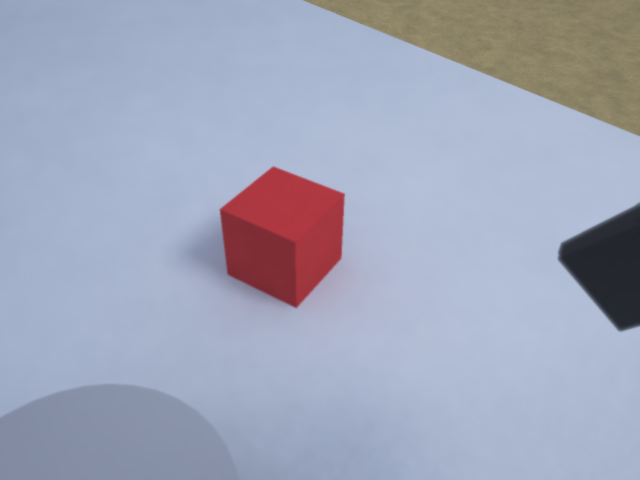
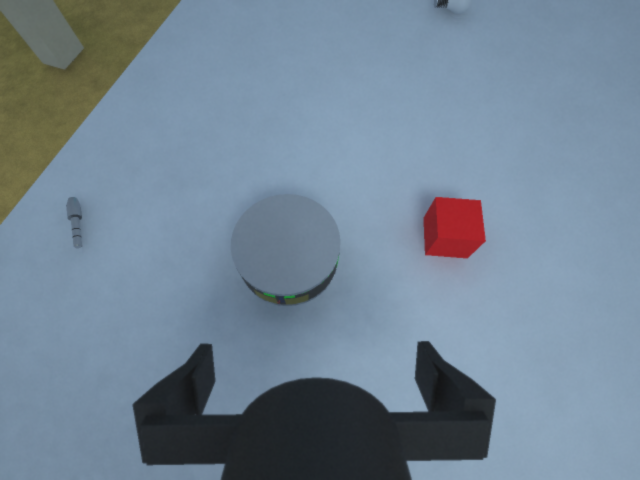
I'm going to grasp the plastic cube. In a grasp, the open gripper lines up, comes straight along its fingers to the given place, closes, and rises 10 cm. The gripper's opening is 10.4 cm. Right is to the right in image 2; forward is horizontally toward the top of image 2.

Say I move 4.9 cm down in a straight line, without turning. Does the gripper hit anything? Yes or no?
No
